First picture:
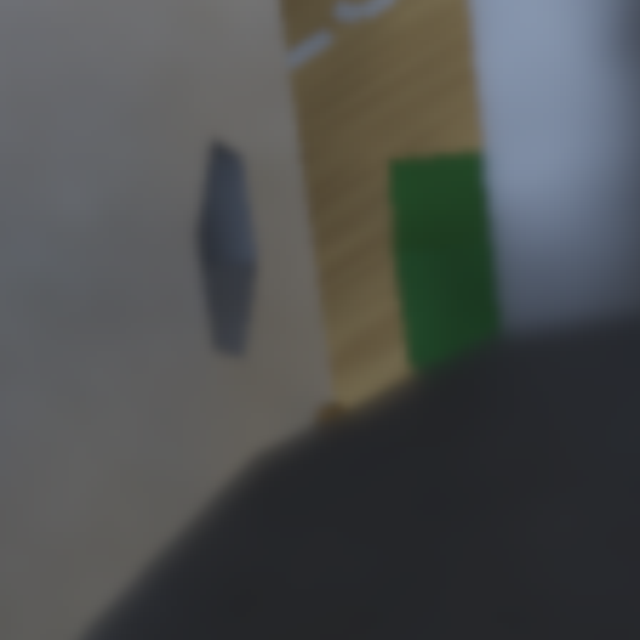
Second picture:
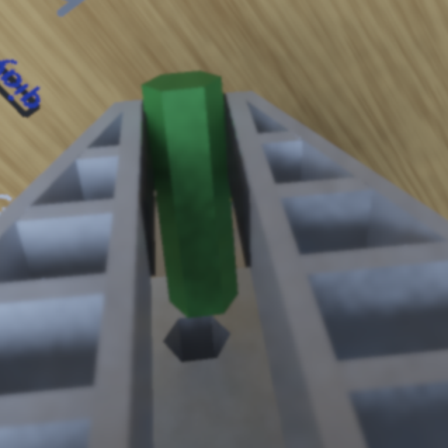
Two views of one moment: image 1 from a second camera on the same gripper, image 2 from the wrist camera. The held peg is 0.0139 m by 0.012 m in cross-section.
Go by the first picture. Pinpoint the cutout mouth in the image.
(228, 249)
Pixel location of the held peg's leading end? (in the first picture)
(402, 268)
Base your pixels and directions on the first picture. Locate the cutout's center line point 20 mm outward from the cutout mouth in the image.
(576, 232)
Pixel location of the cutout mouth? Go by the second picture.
(196, 337)
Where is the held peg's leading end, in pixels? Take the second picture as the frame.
(203, 297)
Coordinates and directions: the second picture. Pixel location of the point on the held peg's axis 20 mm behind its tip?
(194, 208)
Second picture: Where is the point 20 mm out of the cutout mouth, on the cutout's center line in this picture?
(189, 261)
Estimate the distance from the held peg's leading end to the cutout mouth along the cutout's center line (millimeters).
10
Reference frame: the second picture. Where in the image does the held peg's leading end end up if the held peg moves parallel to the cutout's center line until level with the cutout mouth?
(206, 332)
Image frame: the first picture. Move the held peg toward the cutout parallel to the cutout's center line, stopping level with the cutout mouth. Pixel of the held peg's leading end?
(237, 276)
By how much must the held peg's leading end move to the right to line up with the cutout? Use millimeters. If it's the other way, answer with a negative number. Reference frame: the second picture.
-2
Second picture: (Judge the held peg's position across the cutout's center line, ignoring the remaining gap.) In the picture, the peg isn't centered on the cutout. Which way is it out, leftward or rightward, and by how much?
Rightward, 2 mm
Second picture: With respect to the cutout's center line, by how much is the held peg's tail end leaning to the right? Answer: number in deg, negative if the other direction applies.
-1
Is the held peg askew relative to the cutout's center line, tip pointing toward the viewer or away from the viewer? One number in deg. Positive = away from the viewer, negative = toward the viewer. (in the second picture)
-7
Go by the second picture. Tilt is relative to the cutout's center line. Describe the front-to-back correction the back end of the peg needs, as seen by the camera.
Leaning toward the camera
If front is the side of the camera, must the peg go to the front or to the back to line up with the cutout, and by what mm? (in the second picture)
To the front, 1 mm.
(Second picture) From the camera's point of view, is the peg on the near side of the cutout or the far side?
The far side.
